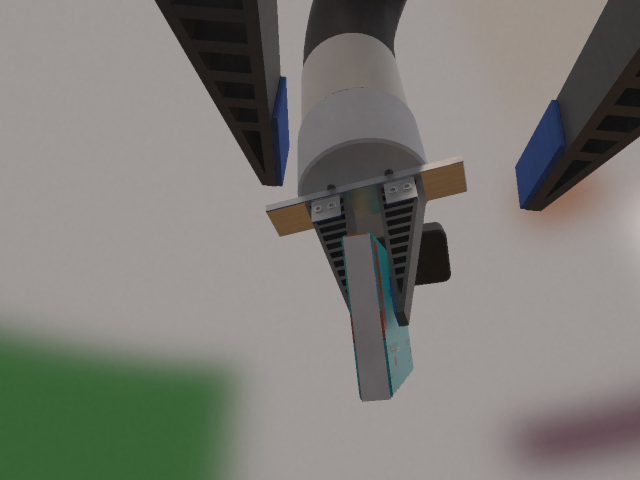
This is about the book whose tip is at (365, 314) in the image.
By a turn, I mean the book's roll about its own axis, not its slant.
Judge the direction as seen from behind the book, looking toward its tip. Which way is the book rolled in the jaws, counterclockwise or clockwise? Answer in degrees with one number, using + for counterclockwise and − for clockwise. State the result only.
5
